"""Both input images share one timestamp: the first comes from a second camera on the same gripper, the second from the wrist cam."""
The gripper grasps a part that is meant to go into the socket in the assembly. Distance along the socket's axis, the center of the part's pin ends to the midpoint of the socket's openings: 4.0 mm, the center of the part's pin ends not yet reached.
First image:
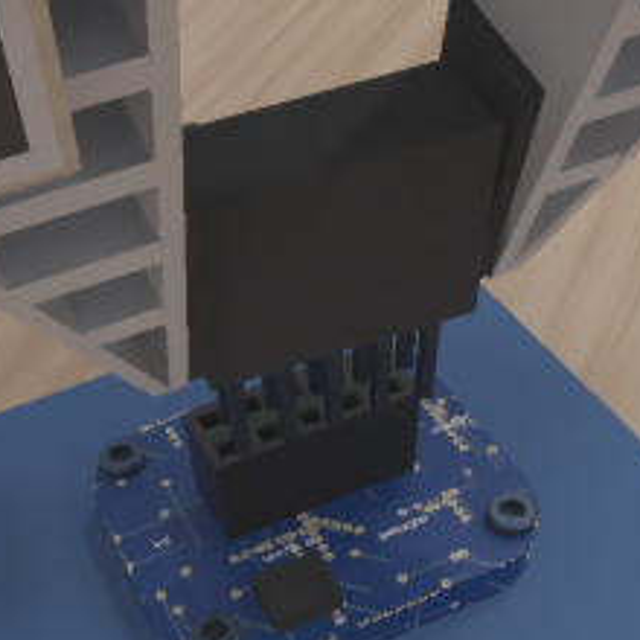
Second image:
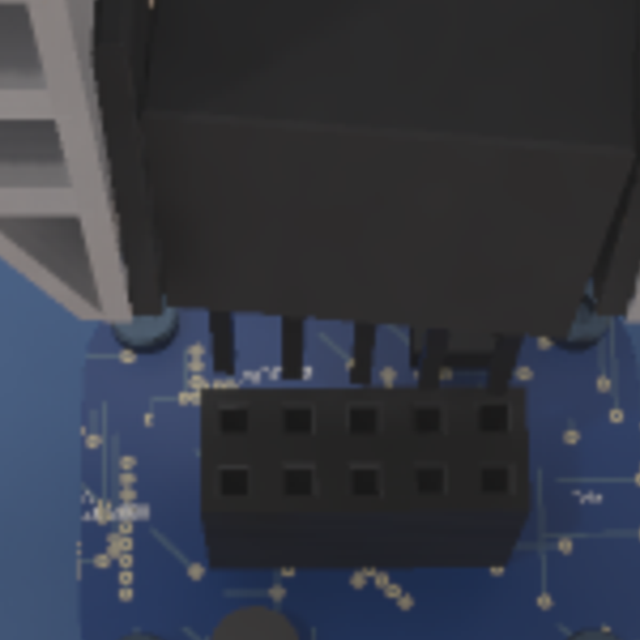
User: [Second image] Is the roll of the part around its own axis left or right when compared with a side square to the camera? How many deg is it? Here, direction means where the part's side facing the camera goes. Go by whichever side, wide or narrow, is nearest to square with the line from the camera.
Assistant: Right, 1°
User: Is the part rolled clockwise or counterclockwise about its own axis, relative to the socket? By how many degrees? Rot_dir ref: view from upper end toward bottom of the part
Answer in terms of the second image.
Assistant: Clockwise, 5°
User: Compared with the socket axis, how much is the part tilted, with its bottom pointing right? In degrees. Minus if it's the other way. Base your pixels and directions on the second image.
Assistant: 0
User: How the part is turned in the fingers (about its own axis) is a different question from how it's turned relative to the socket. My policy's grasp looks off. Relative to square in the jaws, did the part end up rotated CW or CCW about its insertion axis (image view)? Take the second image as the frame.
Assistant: CW
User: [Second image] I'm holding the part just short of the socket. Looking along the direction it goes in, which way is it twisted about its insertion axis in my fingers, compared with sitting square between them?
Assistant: Clockwise
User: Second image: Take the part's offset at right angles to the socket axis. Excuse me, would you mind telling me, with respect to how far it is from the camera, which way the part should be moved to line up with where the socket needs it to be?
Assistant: Nearer the camera
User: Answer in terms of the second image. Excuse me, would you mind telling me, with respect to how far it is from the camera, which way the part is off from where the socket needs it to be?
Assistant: Too far from the camera
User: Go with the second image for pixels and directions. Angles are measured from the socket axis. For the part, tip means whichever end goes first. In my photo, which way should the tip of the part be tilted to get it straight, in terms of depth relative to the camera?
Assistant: Away from the camera
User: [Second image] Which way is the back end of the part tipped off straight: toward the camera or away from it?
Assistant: The back end is tipped away from the camera.
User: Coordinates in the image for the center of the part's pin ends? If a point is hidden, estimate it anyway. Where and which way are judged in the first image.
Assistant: (325, 406)
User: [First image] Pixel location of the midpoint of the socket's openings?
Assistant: (300, 402)
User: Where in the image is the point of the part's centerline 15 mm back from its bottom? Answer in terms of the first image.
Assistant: (322, 279)
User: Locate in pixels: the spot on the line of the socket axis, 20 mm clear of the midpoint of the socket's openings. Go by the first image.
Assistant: (289, 232)
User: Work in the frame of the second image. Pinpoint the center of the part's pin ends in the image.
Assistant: (362, 345)
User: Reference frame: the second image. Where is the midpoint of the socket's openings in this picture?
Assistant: (364, 448)
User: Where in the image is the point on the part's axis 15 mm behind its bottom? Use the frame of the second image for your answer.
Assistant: (377, 209)
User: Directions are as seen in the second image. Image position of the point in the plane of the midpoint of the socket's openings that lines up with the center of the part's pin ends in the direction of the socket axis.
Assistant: (360, 372)
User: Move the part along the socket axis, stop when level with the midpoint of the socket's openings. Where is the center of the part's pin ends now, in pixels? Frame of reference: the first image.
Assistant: (326, 435)
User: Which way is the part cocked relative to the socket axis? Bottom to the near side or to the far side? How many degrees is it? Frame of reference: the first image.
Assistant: Far side, 2°
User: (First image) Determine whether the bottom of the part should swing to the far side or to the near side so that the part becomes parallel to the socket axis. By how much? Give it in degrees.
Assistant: Near side, 2°
